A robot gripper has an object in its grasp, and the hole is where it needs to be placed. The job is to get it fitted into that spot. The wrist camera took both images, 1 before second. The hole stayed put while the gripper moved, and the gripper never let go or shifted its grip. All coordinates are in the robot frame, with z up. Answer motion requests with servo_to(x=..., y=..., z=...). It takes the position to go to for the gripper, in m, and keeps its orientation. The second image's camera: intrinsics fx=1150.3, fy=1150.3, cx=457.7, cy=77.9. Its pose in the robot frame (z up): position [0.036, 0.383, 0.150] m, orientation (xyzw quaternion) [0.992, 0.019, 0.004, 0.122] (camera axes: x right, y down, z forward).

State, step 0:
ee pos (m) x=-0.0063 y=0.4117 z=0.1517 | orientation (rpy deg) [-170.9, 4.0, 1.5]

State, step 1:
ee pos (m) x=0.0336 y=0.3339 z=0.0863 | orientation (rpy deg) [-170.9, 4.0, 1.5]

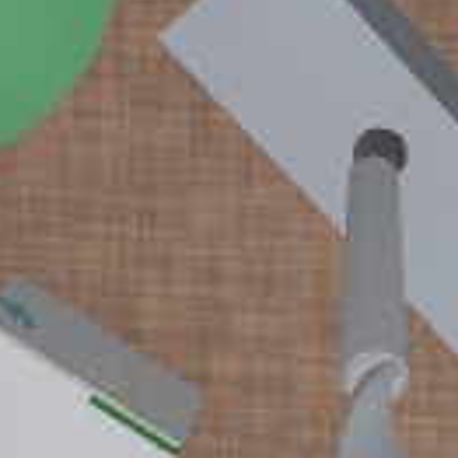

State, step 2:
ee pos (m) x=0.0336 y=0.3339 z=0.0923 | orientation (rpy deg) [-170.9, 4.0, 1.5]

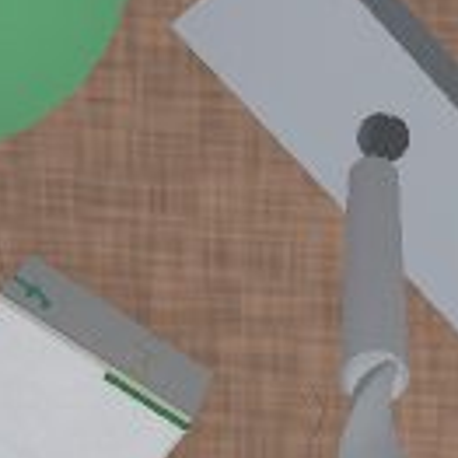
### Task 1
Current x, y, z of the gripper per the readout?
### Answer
x=0.0336 y=0.3339 z=0.0923

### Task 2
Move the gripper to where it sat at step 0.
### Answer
servo_to(x=-0.0063, y=0.4117, z=0.1517)
